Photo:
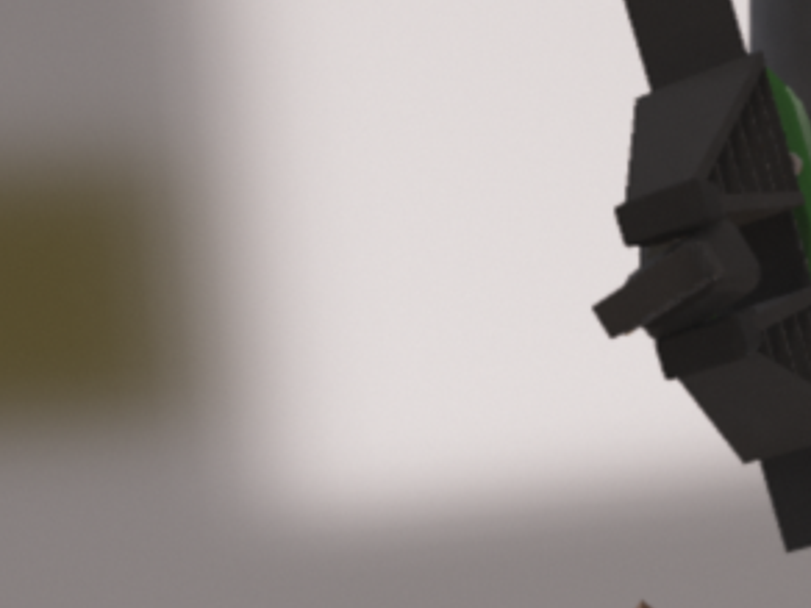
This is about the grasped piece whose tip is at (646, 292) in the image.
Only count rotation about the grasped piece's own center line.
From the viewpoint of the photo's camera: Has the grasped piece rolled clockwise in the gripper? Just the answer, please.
No
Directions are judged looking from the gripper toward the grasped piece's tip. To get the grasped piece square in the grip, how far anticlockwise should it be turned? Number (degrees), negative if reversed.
15
